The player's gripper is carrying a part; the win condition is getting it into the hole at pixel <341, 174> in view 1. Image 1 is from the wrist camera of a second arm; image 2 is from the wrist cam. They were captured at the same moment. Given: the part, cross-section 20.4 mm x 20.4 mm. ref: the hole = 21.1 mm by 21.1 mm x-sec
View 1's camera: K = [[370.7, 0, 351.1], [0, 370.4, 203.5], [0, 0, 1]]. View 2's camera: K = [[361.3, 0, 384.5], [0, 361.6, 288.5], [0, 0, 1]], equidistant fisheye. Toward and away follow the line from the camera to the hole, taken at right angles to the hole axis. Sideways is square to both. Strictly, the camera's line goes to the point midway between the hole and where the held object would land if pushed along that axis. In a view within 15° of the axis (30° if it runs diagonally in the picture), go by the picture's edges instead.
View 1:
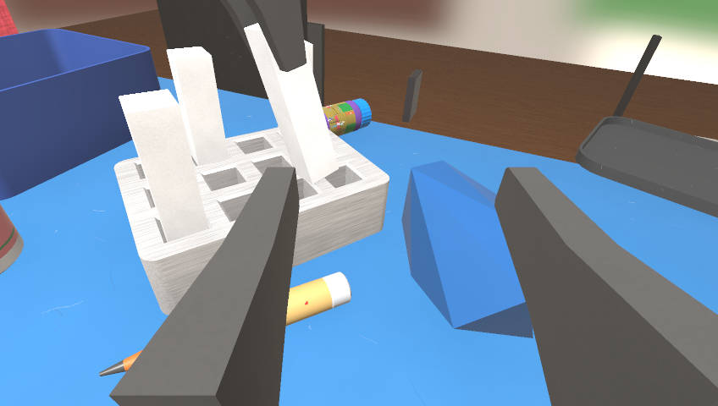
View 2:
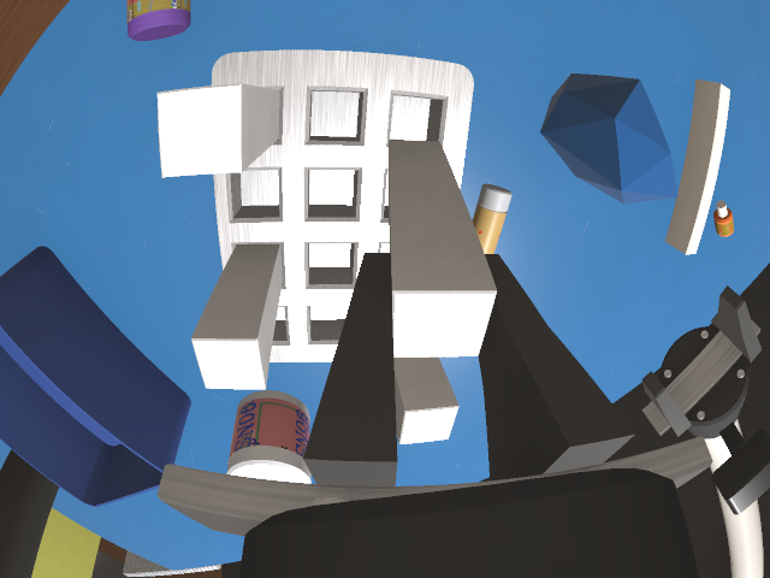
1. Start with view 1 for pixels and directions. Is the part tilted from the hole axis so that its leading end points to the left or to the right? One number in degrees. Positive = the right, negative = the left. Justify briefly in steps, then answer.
Leading end at x=317, y=172
50 mm back along its center line: x=293, y=97
If it were straight, that would be at x=316, y=95
The difference has a component of 23.2 px to the left
At about 1.81 px/mm, that's 23.2 / 1.81 = 12.8 mm
Its tail end leans asin(12.8 / 50) = 15° that way, so its leading end points to the right
So: 15
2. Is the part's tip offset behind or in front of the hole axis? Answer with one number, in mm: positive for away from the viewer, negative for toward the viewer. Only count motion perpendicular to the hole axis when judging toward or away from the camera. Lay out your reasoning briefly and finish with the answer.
View 1: leading end at x=317, y=172, hole at x=341, y=174
View 2: leading end at x=413, y=163, hole at x=417, y=121
Let g be the gap along the axis, d the offset away from view 1's camera, and s the offset to the right in view 1
s ≈ -15.8 mm
In view 1 it looks 0.6 mm out along the axis: 0.85 g + 0.53 d + 0.02 s = 0.6
In view 2 it looks 2.6 mm out along the axis: 0.25 g - 0.89 d + 0.37 s = 2.6
Solving: g = 6.0 mm, d = -7.8 mm
So: -7.8
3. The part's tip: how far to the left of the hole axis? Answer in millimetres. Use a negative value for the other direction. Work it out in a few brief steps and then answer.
Leading end at x=317, y=172, hole at x=341, y=174
Gap along the axis ≈ 6.0 mm
Pushed straight in, it lands at x=317, y=180
Its miss has a component of 24.1 px to the left
Scale that way ≈ 1.53 px/mm
Offset = 24.1 / 1.53 = 15.8 mm
So: 15.8
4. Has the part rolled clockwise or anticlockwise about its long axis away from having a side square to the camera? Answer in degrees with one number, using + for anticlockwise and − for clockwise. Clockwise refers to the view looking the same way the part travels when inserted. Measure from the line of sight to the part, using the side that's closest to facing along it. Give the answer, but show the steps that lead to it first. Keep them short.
Across its leading end, its midline runs from x=304, y=179 to x=329, y=165
Square to the camera, that would run from x=302, y=176 to x=331, y=167
So it's rolled about 26° anticlockwise
So: 26
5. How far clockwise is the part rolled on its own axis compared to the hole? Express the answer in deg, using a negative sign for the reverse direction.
-6
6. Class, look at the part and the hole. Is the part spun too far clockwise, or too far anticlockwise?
anticlockwise
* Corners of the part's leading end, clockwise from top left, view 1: x=296, y=174, x=320, y=160, x=337, y=169, x=313, y=184
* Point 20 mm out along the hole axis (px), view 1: x=342, y=147
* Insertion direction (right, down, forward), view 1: [-0.05, 0.80, 0.60]
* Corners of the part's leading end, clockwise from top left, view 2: x=389, y=141, x=438, y=142, x=435, y=185, x=389, y=184
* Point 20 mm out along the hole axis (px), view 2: x=431, y=124
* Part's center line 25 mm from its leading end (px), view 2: x=418, y=190
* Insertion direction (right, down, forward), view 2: [-0.16, -0.49, 0.86]
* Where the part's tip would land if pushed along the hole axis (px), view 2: x=410, y=161
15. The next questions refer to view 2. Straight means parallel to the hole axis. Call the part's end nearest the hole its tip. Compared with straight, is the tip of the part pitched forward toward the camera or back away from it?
The tip is pitched back away from the camera.
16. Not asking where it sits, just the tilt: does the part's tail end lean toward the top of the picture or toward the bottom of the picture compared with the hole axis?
Down
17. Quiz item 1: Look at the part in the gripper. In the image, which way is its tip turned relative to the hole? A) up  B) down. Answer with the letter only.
A
